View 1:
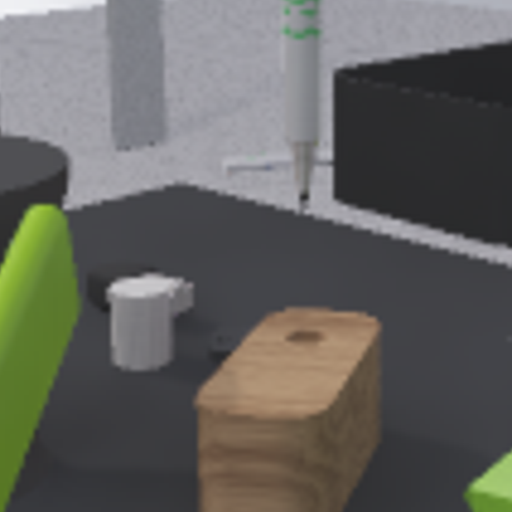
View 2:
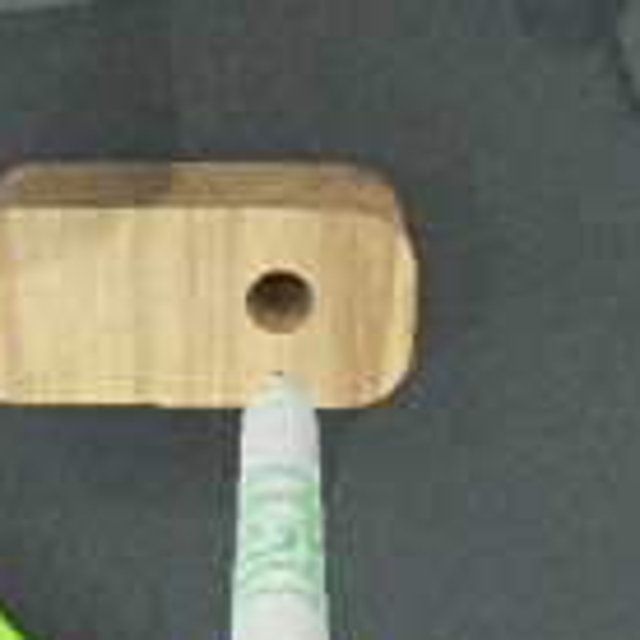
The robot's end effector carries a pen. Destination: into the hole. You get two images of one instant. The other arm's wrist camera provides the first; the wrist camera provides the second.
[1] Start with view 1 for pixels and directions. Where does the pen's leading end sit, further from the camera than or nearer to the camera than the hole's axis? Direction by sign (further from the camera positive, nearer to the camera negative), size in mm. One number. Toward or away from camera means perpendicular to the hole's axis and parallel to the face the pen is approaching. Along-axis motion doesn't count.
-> 0.1
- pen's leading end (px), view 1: [304, 210]
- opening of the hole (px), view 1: [306, 336]
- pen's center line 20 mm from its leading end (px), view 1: [303, 125]
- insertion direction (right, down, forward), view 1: [-0.01, 0.96, 0.28]
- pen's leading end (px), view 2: [279, 373]
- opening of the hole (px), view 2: [279, 303]
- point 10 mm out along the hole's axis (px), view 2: [279, 324]
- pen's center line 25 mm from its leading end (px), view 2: [279, 447]
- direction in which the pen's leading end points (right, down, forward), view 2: [0.00, -0.51, 0.86]
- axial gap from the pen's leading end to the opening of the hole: 30.9 mm
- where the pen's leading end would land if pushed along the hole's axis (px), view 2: [280, 300]
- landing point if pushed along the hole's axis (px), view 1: [305, 336]
